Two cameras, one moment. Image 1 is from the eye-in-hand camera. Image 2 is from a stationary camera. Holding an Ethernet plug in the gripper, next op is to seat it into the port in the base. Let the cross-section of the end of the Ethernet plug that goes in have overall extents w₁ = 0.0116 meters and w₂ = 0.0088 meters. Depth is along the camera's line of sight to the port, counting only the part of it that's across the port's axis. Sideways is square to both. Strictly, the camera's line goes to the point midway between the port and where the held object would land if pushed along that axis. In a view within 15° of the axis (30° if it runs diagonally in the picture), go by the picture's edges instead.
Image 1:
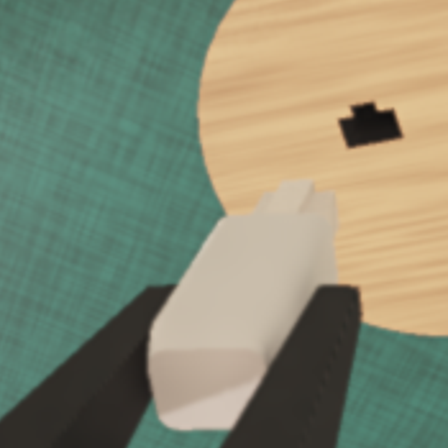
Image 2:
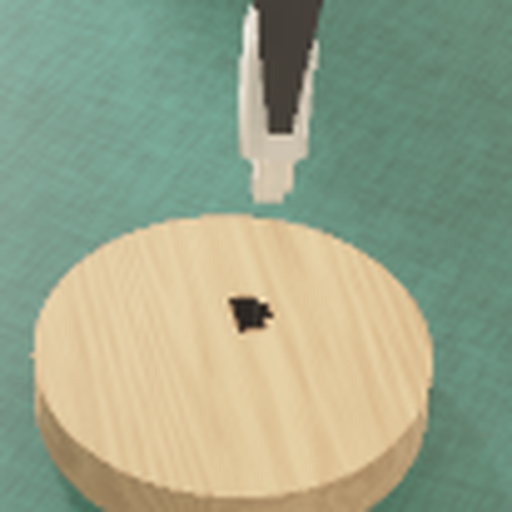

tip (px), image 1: (302, 208)
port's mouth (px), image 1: (370, 128)
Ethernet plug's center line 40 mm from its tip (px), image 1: (230, 351)
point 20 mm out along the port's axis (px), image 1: (346, 175)
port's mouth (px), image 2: (247, 313)
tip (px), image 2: (266, 184)
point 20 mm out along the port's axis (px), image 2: (250, 250)
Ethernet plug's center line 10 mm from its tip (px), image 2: (269, 152)
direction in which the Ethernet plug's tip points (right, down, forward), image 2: [-0.04, 0.69, 0.72]
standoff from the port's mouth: 37.7 mm
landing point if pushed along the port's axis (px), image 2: (259, 305)
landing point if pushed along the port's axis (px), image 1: (355, 115)
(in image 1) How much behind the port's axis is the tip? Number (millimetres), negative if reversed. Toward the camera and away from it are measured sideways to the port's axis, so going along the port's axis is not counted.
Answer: -1.1
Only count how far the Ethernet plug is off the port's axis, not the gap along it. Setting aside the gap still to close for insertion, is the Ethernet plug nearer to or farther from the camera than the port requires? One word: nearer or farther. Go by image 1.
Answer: nearer
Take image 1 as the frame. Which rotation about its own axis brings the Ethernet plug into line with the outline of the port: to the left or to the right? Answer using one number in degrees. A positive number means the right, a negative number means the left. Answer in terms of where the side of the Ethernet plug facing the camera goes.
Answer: -12
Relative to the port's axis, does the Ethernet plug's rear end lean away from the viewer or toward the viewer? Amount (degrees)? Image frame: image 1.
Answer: toward, 2°
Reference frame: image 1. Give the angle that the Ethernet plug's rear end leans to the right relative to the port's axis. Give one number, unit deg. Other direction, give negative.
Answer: +1
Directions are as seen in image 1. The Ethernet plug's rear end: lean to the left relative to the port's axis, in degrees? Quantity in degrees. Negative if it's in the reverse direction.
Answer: -1
